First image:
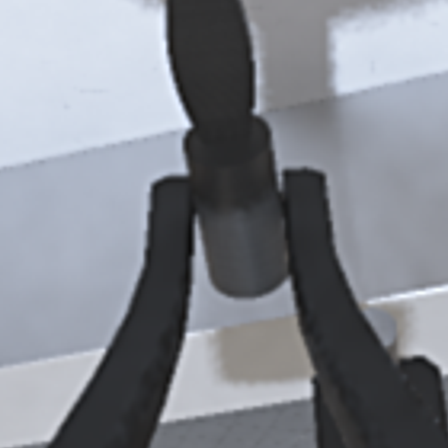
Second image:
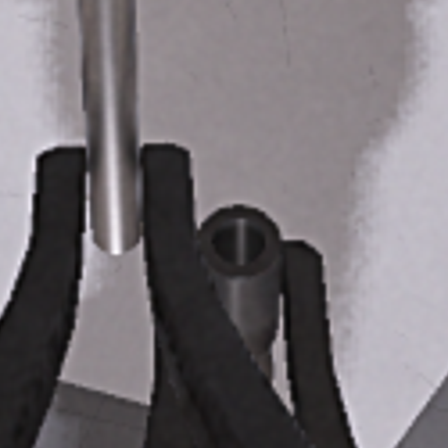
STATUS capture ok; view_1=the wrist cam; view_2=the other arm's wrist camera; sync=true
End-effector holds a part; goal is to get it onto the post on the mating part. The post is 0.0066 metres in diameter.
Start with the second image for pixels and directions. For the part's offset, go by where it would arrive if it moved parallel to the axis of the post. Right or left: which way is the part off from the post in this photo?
It's off to the right.

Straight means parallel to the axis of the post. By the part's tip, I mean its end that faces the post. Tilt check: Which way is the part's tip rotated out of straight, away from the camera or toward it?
The tip is rotated 11° toward the camera.

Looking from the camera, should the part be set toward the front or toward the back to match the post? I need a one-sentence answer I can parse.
It should be set toward the front.

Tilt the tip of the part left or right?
Right

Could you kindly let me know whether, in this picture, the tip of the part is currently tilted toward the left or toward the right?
The tip is tilted toward the left.

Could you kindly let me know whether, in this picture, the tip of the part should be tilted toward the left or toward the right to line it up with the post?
The tip should be tilted toward the right.
